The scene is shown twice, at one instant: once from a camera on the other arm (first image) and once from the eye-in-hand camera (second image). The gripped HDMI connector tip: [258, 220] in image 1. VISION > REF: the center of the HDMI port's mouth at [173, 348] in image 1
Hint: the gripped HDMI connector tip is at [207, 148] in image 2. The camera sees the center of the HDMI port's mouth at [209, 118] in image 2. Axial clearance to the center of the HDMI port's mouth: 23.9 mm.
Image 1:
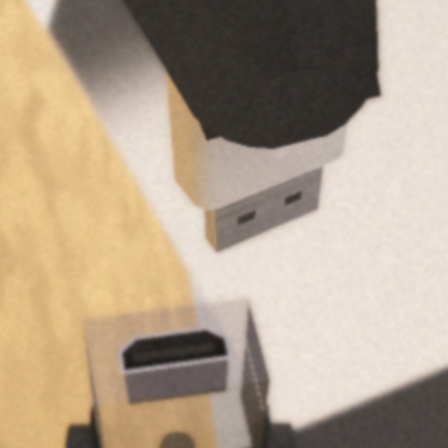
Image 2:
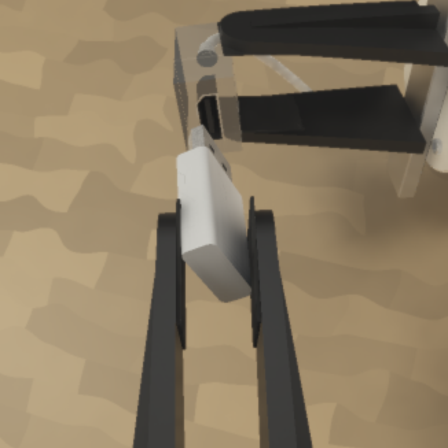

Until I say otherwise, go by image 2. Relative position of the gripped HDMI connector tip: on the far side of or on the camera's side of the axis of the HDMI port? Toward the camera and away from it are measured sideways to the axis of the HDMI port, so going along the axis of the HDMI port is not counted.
Camera's side

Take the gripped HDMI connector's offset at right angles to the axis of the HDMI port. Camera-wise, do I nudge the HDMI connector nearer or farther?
farther

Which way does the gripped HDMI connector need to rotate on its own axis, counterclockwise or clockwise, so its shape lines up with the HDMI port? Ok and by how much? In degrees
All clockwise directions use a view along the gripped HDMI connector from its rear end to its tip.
Clockwise, 18.9°

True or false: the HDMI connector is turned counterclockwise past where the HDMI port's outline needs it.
True

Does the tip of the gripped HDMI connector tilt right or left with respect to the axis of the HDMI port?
Left

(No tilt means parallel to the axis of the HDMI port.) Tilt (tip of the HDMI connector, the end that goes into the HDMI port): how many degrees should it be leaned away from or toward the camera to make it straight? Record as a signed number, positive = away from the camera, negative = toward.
1.8°

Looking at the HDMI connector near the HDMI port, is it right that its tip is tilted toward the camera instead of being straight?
Yes
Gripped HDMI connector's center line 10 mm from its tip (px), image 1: [261, 158]
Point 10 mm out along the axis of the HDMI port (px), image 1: [172, 303]
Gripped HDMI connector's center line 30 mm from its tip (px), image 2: [217, 256]
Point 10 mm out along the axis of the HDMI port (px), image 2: [210, 143]
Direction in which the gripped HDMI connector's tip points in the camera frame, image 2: [-0.06, -0.73, 0.68]
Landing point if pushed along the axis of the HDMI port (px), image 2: [205, 85]
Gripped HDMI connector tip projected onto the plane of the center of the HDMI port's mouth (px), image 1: [248, 340]

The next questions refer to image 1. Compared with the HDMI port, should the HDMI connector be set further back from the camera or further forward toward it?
Further forward

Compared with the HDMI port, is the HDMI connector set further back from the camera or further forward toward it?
Further back
